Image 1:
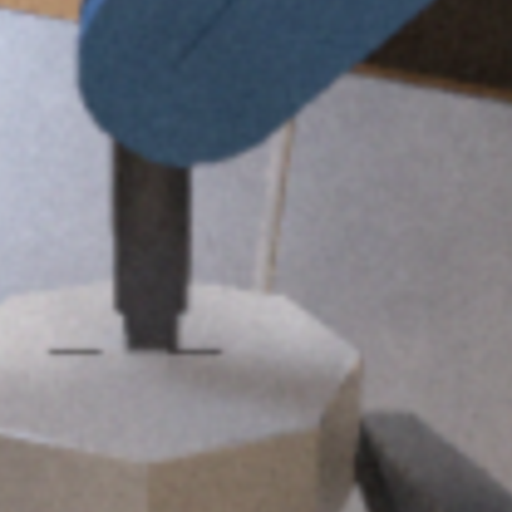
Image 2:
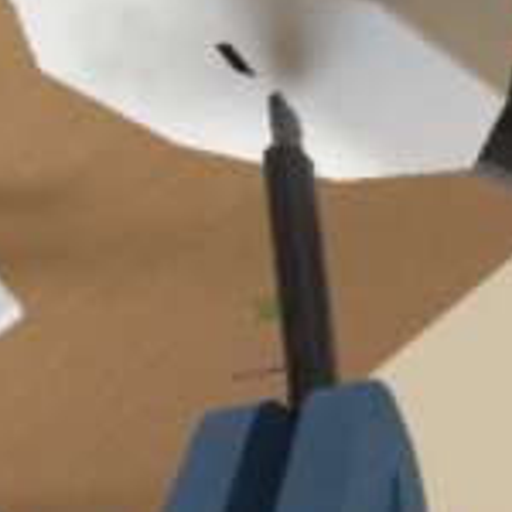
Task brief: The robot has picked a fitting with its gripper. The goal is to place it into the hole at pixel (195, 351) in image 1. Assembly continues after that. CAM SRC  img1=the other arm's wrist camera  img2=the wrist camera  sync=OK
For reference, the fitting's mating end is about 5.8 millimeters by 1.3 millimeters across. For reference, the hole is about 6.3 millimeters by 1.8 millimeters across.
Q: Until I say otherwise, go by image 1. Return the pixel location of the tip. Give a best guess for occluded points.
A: (152, 347)

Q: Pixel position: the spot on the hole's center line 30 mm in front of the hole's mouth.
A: (198, 82)

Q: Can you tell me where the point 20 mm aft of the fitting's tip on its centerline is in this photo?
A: (151, 196)

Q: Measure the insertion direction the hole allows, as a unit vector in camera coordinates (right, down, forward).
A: [0.00, 0.94, 0.33]

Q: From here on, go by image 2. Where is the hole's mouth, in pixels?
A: (234, 59)

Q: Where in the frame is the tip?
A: (282, 106)

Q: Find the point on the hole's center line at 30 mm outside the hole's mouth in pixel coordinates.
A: (157, 386)

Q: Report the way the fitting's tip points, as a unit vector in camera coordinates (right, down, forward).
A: [-0.15, -0.95, 0.28]

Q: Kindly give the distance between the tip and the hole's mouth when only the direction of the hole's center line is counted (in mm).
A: 2 mm

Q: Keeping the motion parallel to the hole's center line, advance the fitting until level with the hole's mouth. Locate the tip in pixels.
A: (287, 86)

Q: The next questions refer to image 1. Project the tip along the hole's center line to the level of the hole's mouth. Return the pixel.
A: (152, 364)

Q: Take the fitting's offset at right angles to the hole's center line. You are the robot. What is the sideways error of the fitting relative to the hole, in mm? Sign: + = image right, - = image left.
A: -5 mm

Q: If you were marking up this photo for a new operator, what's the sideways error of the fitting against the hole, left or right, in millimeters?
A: Left, 5 mm

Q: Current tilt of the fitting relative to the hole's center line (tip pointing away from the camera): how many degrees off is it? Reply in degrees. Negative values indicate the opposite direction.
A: 19

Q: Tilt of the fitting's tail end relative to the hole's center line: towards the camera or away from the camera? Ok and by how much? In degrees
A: towards, 19°

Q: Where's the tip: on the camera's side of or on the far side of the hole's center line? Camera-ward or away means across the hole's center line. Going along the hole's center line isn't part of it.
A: camera's side
